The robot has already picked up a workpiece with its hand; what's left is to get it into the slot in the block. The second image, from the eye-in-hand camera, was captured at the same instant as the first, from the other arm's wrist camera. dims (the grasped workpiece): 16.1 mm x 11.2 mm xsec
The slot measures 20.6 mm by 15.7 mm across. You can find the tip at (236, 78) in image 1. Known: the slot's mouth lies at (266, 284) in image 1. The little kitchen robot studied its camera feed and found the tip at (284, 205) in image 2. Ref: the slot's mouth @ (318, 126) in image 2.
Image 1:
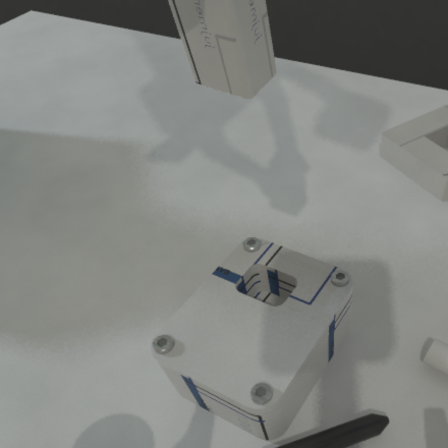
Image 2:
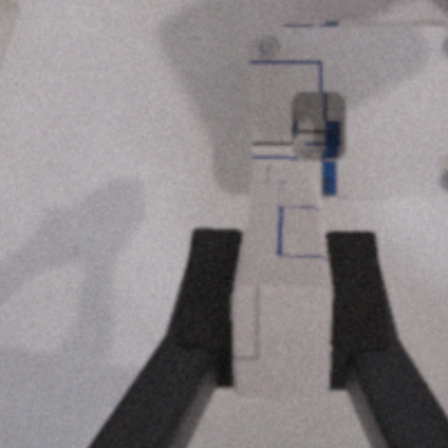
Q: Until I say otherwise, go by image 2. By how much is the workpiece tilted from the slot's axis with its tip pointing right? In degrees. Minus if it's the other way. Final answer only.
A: -7.8
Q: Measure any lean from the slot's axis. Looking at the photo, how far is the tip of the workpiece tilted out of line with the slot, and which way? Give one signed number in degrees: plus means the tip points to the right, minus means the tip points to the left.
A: -7.8°
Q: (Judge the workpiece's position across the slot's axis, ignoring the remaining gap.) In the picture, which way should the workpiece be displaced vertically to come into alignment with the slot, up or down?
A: Down
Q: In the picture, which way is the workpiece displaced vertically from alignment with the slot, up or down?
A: Up
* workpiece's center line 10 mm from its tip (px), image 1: (223, 25)
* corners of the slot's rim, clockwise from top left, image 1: (254, 261), (301, 279), (279, 309), (231, 288)
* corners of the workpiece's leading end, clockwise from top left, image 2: (256, 165), (313, 166), (311, 242), (256, 241)
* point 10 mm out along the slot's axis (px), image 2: (315, 135)
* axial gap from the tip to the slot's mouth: 67.3 mm
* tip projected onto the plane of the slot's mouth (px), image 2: (317, 121)
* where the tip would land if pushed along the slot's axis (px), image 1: (270, 285)
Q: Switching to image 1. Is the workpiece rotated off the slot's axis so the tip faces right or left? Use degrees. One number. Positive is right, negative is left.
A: 4.7
